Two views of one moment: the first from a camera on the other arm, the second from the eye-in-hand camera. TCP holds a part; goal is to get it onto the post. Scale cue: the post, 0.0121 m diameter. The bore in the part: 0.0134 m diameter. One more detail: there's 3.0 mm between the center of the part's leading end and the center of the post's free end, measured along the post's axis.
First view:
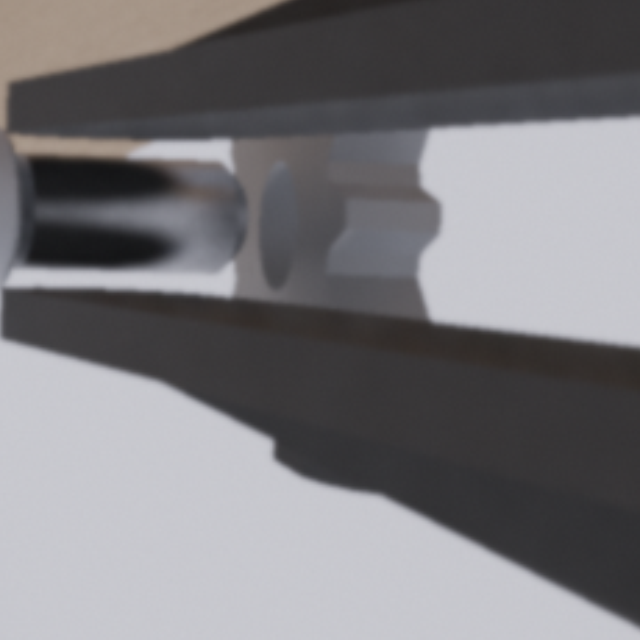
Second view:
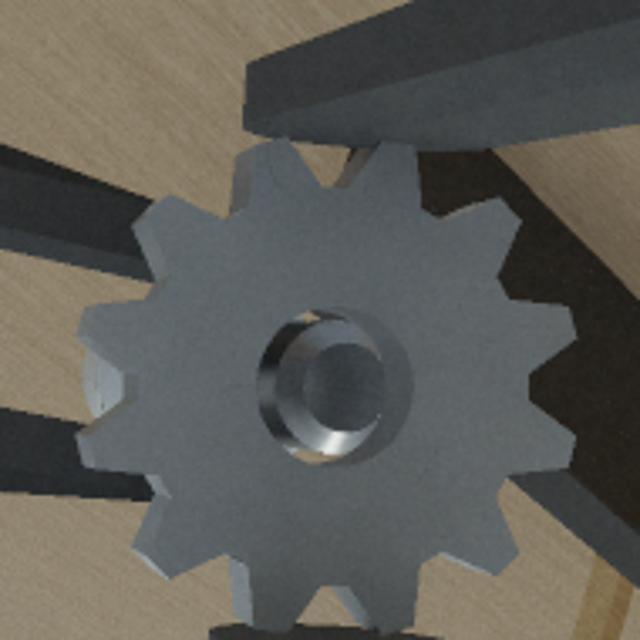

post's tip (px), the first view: [232, 218]
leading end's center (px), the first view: [277, 226]
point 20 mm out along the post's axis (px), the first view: [407, 223]
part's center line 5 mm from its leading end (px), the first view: [324, 228]
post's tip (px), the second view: [346, 387]
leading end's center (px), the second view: [311, 386]
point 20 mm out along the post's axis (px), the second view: [438, 393]
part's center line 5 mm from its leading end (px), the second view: [324, 386]
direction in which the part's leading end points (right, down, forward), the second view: [-0.11, -0.01, 0.99]
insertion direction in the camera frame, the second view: [-0.24, -0.03, 0.97]
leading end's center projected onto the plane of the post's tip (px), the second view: [299, 385]
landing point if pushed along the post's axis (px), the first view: [249, 225]
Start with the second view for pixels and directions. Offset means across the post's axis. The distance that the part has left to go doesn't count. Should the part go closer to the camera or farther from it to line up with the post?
Farther
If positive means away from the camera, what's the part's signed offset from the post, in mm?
-4 mm
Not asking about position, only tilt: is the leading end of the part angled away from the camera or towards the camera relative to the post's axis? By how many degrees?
8 degrees away
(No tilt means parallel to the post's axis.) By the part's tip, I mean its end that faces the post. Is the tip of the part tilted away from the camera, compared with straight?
Yes
